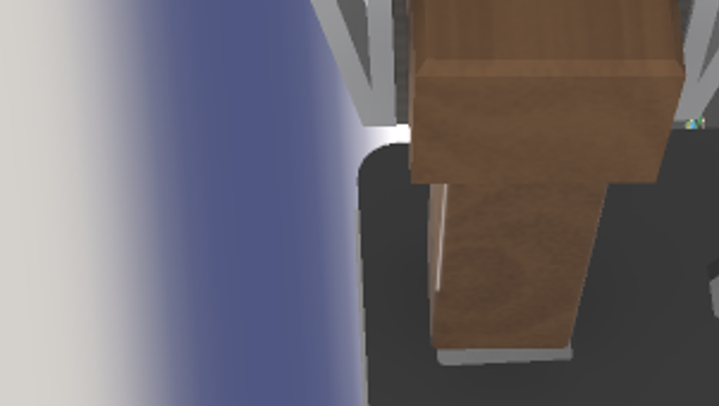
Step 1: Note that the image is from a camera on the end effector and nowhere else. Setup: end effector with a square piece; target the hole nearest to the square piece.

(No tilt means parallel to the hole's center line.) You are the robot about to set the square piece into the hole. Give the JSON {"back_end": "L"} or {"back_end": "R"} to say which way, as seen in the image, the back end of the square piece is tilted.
{"back_end": "R"}
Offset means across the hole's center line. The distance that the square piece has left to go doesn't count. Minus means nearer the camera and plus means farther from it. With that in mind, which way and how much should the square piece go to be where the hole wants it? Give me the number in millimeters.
-0.8 mm
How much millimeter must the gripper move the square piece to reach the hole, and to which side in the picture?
0.8 mm to the right
